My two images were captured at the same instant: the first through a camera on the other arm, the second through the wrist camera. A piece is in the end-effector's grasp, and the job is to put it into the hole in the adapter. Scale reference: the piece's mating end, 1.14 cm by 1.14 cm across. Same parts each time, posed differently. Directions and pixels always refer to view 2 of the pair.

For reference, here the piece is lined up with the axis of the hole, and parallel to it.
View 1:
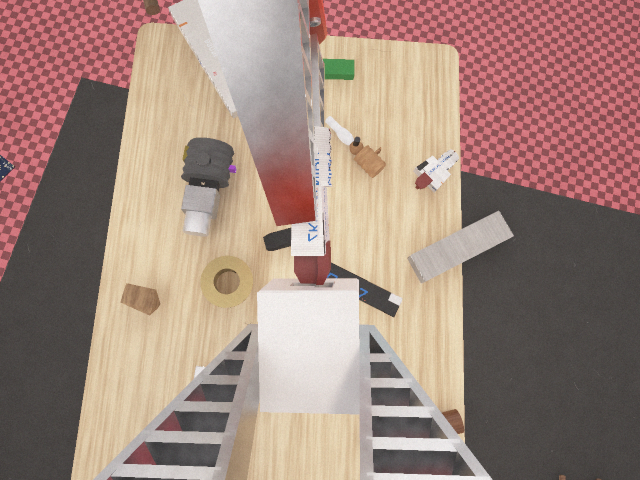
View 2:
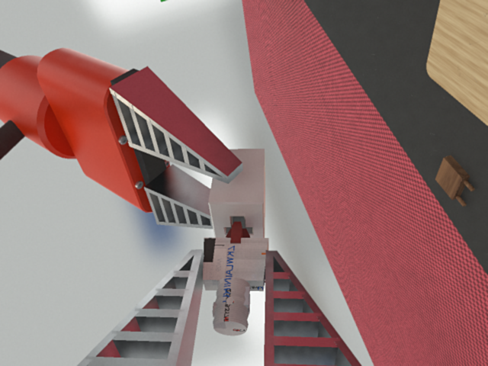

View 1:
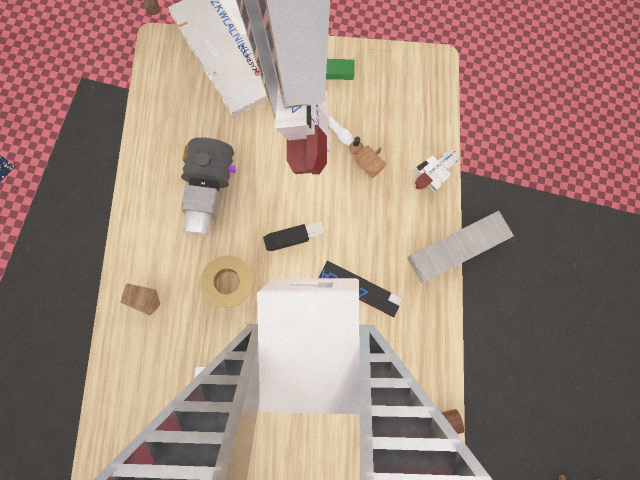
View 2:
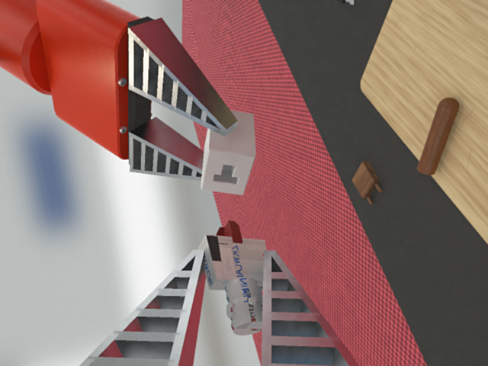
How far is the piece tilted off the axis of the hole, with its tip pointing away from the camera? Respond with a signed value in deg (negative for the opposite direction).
-1.4

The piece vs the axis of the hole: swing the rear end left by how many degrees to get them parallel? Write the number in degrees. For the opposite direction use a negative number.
10.0

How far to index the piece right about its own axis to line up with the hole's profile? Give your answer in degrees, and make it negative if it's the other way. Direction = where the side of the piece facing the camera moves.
-11.2
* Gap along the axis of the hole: 36.1 mm

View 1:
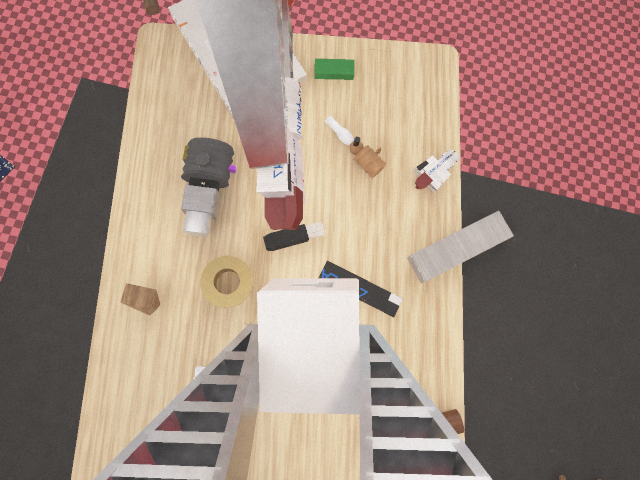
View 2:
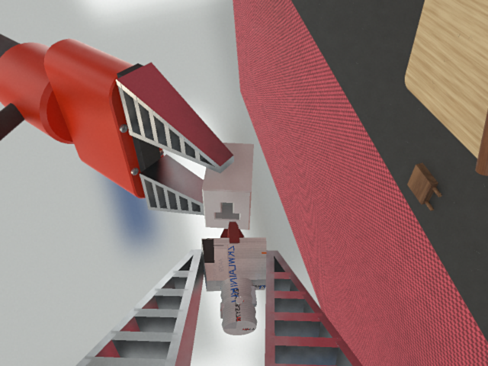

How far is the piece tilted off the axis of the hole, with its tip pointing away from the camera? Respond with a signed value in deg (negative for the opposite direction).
1.0

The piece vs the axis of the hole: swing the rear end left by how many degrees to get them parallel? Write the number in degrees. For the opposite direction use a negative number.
7.7

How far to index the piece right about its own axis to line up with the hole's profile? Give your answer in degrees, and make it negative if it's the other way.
-4.0
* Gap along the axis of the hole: 17.7 mm

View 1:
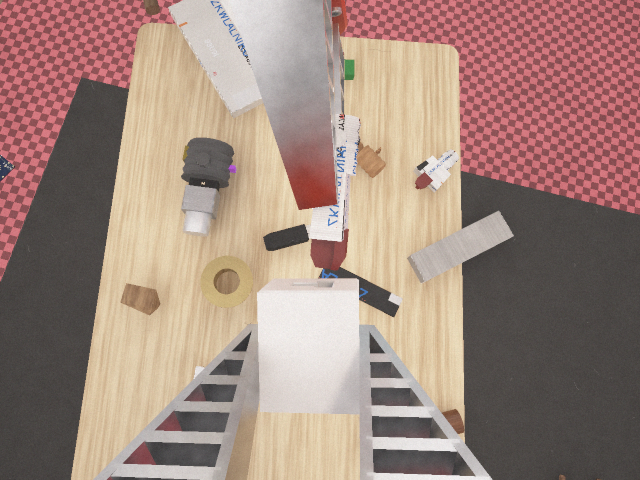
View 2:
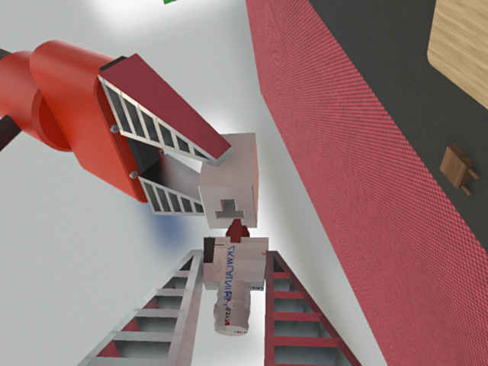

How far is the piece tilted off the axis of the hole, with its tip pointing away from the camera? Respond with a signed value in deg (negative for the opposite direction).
-5.8

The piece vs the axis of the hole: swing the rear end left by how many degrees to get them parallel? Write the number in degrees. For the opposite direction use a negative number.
1.0

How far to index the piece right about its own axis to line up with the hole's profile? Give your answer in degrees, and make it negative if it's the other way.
-2.1
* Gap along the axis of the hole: 4.7 mm
